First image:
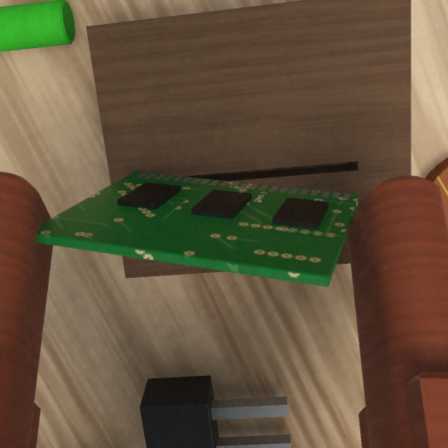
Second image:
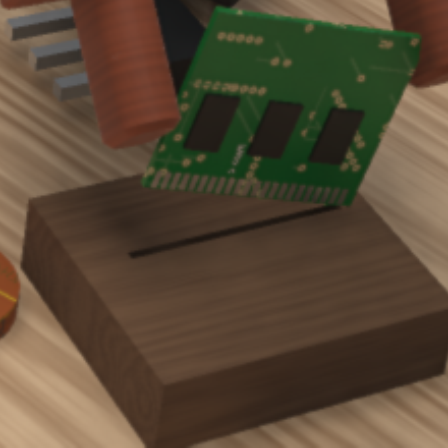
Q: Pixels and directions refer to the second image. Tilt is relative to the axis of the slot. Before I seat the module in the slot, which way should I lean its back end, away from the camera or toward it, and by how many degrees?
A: Toward the camera, by 8 degrees.
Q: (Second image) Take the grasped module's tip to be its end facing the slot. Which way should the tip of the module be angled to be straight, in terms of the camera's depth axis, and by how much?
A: Away from the camera, 8°
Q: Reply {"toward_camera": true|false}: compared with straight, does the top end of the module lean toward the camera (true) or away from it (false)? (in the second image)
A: {"toward_camera": false}
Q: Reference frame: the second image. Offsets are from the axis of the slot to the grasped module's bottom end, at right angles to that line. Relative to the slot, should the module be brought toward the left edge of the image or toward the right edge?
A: It should be brought toward the left edge.
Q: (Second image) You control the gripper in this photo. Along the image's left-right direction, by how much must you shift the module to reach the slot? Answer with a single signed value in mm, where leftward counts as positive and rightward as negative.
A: +0.9 mm
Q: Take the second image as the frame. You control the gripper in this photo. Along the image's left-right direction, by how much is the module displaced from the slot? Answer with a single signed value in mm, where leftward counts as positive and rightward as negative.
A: -0.9 mm
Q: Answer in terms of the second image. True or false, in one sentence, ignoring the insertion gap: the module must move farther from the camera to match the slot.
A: False, it must not move farther from the camera.
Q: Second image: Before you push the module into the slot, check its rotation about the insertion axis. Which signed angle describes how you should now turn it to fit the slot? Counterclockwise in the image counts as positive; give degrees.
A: +7°
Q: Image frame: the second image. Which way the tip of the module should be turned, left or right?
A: It should be turned to the right.
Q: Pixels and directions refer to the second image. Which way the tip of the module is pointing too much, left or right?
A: It points too much to the left.
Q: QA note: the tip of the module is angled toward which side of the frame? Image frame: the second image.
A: Left
